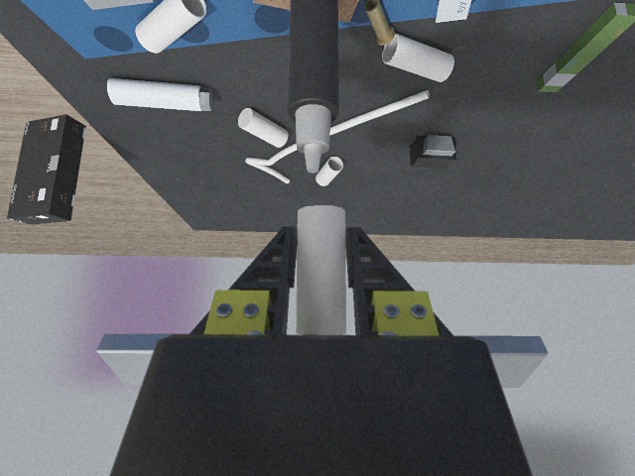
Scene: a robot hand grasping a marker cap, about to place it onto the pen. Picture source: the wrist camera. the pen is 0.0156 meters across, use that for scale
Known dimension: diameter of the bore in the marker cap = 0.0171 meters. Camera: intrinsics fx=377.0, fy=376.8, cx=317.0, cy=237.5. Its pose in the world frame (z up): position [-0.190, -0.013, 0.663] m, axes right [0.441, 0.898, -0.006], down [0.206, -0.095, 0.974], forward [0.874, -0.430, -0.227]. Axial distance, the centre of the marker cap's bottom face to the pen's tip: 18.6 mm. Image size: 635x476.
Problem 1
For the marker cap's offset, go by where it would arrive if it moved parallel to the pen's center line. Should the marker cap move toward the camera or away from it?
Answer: away
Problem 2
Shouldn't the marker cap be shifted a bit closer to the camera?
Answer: No
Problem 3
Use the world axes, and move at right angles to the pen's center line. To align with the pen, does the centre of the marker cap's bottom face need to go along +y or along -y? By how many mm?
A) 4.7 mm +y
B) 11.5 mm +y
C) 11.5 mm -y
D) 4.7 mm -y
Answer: D
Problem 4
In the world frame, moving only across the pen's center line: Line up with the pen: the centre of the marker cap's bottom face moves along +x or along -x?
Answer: +x
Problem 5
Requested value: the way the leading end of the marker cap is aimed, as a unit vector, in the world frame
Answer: [-0.05, 0.02, -1.00]
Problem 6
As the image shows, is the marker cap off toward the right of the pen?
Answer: Yes
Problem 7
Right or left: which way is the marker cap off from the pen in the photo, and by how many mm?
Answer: Right, 3.7 mm
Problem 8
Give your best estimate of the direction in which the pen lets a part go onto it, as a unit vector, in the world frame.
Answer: [0.00, 0.00, -1.00]
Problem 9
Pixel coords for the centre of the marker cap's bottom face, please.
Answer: (321, 211)
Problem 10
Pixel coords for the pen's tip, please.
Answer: (312, 170)
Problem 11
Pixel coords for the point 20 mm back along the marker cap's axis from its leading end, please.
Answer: (321, 260)
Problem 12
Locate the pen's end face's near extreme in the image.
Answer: (312, 168)
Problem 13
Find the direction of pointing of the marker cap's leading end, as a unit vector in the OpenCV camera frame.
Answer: [0.00, -0.99, 0.17]
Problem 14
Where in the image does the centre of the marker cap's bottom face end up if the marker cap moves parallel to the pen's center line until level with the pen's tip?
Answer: (321, 167)
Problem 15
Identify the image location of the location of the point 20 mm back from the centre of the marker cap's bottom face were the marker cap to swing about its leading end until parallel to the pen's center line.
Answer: (321, 260)
